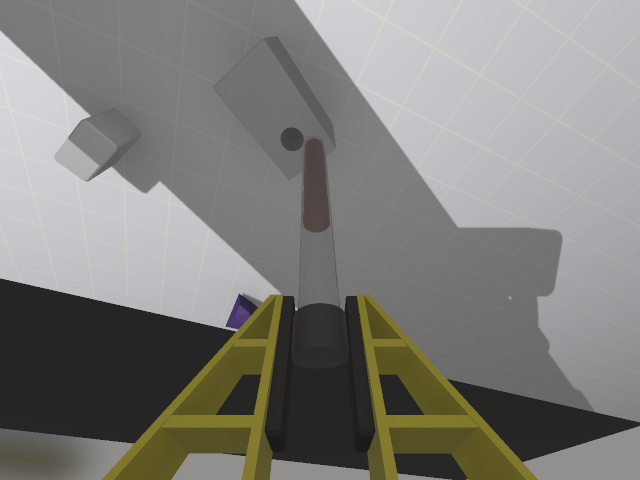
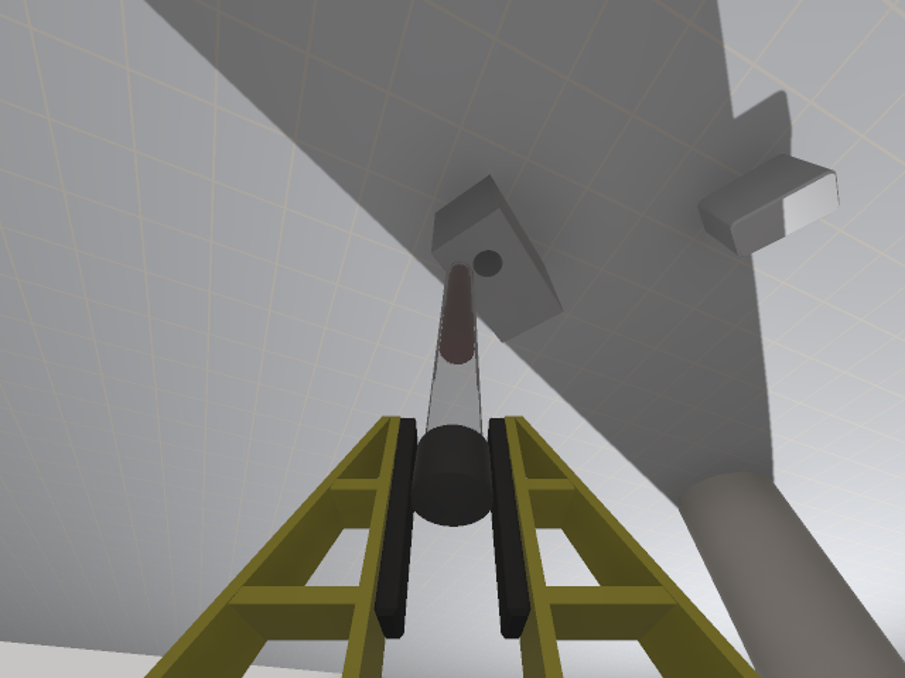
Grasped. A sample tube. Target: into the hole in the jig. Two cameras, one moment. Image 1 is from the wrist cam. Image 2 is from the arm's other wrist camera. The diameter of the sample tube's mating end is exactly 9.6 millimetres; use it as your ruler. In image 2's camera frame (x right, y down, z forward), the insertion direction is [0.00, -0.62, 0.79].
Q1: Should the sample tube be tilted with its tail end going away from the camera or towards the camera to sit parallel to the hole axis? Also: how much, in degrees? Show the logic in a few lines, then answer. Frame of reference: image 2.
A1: If it were straight, the sample tube would be seen about 28° from end-on
It's seen about 20° from end-on
Its tail end leans 28 - 20 = 8° towards the camera, so its tip points away from the camera
Answer: away, 8°
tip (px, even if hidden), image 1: (314, 145)
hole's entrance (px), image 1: (292, 139)
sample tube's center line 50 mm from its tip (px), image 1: (316, 224)
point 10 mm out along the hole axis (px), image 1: (290, 147)
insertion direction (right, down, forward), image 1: [0.00, -0.62, 0.79]
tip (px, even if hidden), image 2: (459, 274)
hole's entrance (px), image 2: (487, 263)
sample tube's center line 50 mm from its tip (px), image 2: (456, 351)
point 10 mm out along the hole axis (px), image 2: (489, 277)
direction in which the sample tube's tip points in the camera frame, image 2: [0.03, -0.50, 0.86]
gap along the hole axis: 7.8 mm
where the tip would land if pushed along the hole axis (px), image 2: (459, 263)
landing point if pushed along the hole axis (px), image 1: (314, 139)
